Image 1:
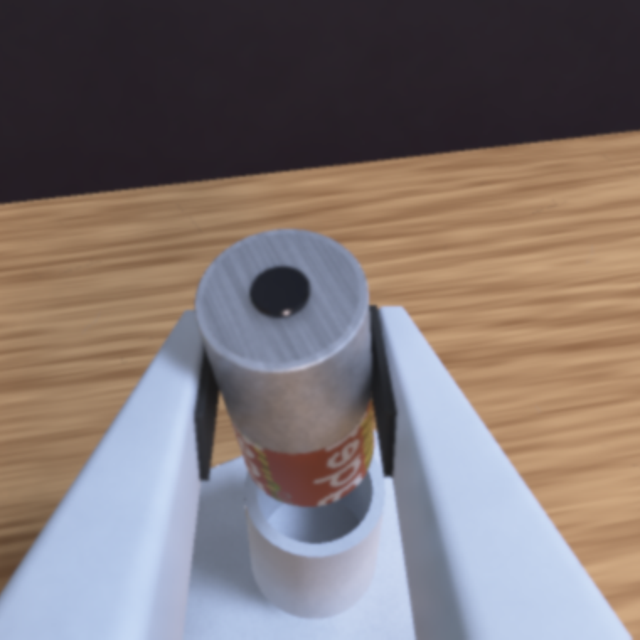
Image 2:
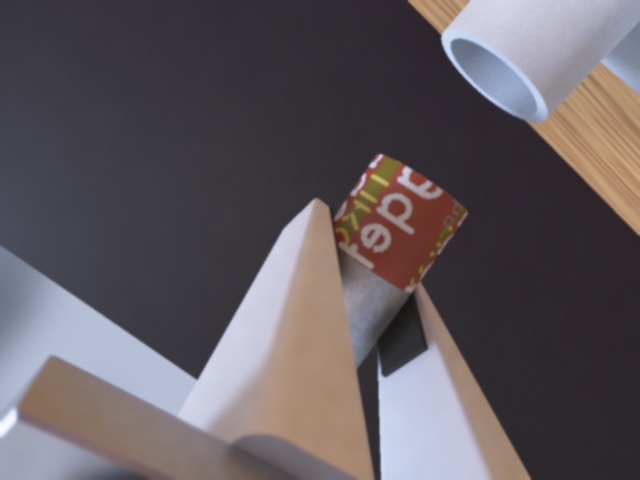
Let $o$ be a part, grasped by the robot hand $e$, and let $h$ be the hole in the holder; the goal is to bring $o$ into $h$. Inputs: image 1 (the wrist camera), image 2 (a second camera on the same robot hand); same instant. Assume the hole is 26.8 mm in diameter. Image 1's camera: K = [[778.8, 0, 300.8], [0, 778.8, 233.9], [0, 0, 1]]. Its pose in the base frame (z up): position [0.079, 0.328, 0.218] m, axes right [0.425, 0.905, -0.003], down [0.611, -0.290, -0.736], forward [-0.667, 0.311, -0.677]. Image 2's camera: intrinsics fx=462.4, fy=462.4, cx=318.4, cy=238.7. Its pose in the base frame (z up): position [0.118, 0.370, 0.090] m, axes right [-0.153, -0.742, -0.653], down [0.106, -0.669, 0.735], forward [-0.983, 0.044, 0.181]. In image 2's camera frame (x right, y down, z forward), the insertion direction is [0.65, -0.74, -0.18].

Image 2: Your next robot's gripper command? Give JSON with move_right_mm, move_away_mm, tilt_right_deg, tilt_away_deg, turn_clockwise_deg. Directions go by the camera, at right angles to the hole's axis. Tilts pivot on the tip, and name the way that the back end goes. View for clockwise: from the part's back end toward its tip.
{"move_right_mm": -4.7, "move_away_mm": 5.9, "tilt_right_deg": -8, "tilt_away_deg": 4, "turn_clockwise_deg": 0}
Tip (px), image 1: (308, 442)
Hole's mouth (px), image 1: (314, 487)
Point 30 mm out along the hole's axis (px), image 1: (315, 411)
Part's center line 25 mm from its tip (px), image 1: (296, 378)
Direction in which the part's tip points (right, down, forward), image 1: [0.09, 0.64, 0.76]
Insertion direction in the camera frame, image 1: [0.00, 0.74, 0.68]
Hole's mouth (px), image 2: (492, 77)
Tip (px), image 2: (422, 183)
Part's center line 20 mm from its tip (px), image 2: (375, 250)
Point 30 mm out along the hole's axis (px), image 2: (407, 171)
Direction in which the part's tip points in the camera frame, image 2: [0.56, -0.82, -0.10]
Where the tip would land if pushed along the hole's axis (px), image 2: (512, 84)
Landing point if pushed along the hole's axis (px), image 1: (308, 517)
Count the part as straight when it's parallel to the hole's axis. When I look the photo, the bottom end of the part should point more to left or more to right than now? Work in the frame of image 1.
left
